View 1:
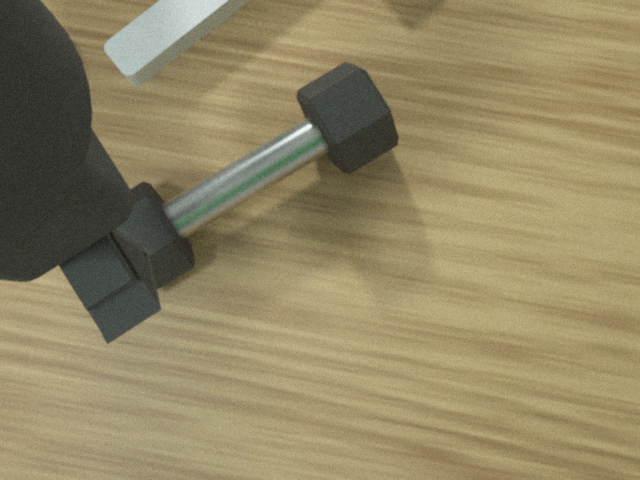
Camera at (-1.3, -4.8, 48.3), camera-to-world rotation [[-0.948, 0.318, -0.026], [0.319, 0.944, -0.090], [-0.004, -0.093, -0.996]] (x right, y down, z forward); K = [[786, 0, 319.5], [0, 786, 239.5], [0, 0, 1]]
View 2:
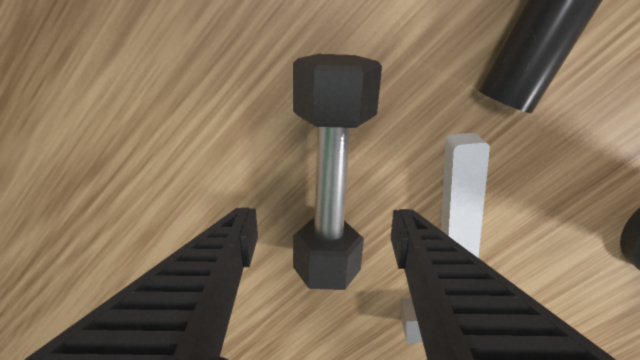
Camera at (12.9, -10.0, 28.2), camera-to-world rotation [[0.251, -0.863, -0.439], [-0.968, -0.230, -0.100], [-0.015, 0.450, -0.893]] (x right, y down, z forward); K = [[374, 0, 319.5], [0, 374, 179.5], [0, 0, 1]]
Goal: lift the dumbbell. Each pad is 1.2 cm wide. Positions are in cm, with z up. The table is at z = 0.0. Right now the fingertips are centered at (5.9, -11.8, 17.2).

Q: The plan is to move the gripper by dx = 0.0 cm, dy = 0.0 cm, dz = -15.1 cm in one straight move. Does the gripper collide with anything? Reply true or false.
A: true
